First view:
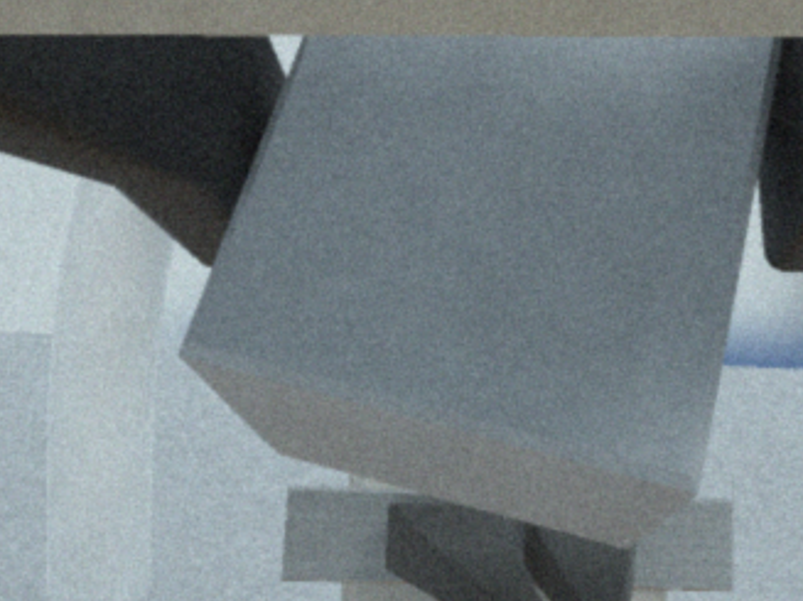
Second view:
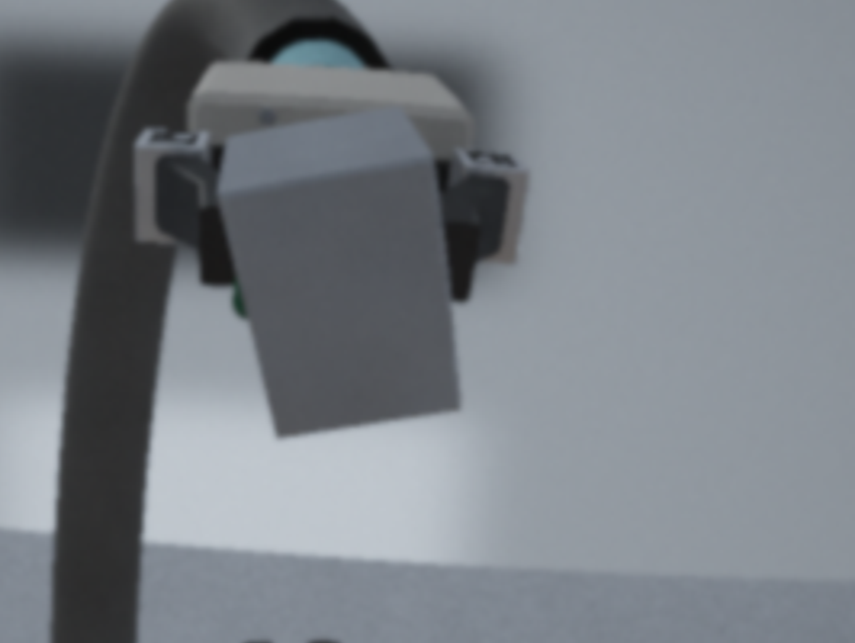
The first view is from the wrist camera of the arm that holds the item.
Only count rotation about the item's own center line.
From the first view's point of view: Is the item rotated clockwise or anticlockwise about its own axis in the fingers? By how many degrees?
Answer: Clockwise, 14 degrees
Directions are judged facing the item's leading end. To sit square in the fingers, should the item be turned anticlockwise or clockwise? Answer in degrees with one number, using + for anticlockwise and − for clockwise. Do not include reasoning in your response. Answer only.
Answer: -14
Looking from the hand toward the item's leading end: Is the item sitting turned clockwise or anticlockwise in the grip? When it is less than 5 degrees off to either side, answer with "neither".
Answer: Clockwise
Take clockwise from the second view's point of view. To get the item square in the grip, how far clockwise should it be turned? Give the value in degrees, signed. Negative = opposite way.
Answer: +14
